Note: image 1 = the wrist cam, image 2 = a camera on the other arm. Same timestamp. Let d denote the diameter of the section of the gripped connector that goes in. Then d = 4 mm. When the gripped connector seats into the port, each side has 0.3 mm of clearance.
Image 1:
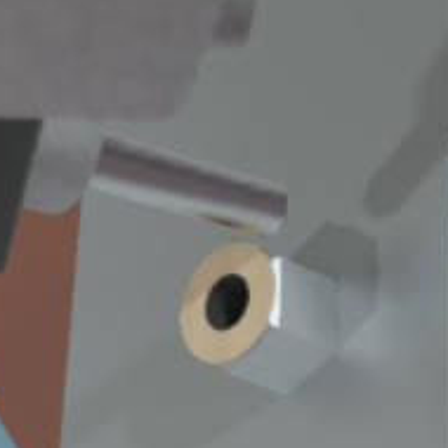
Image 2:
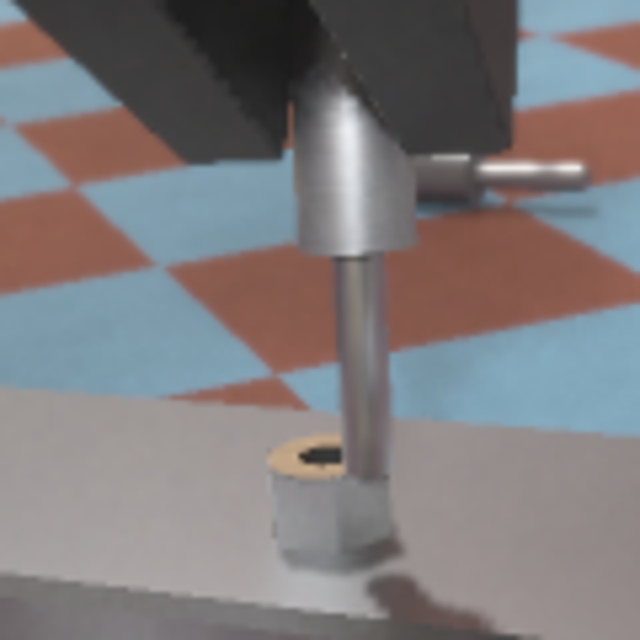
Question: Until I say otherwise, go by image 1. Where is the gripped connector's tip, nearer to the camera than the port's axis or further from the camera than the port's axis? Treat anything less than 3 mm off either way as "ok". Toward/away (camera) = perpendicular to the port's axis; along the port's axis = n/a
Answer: ok
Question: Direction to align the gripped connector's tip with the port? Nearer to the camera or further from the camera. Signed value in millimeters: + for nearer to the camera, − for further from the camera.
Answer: -1.3
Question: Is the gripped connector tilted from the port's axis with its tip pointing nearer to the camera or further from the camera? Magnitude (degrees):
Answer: 6° nearer
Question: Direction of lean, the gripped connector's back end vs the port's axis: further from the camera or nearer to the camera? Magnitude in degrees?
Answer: 6° further
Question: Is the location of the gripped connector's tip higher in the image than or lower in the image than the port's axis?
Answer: Higher
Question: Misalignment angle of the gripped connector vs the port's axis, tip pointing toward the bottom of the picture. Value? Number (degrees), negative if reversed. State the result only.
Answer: -6
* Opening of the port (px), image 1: (227, 302)
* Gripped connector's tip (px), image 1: (276, 212)
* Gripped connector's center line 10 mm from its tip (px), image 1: (162, 179)
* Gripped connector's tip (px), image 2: (369, 479)
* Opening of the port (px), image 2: (326, 455)
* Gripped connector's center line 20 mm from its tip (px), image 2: (356, 220)
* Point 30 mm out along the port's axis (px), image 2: (293, 82)
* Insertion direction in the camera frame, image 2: [0.10, 0.90, 0.42]
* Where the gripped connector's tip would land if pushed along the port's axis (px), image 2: (369, 483)
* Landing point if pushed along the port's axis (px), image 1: (280, 214)
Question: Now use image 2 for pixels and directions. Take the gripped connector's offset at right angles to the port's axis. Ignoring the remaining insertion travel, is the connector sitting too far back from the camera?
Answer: No.
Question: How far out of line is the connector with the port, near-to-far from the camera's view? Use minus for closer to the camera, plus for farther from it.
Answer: -6.9 mm
